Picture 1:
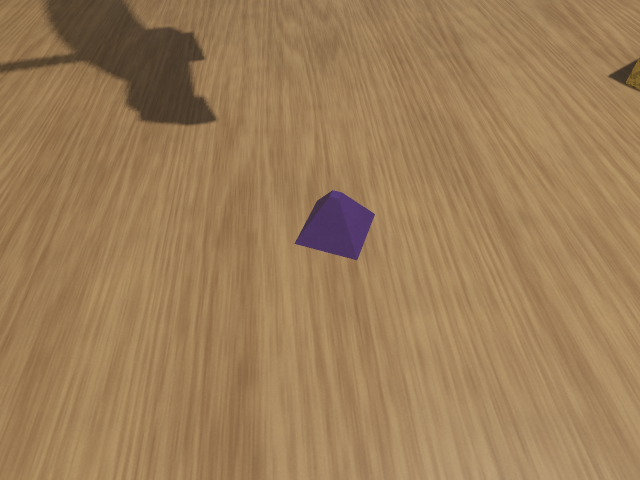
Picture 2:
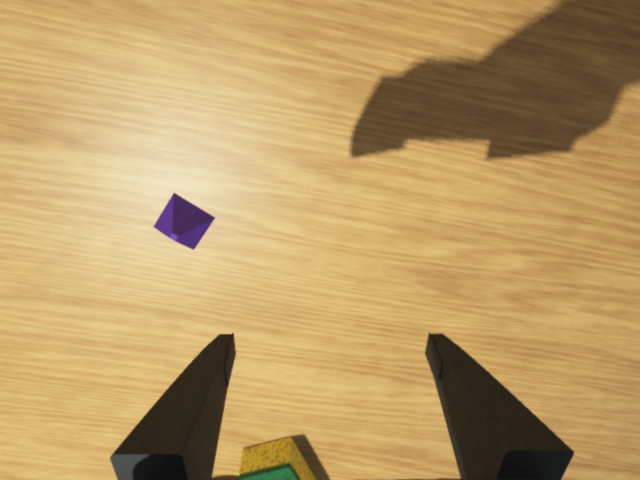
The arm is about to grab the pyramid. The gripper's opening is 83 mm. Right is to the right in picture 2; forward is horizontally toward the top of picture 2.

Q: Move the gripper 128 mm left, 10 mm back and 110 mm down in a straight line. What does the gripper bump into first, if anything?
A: Nothing
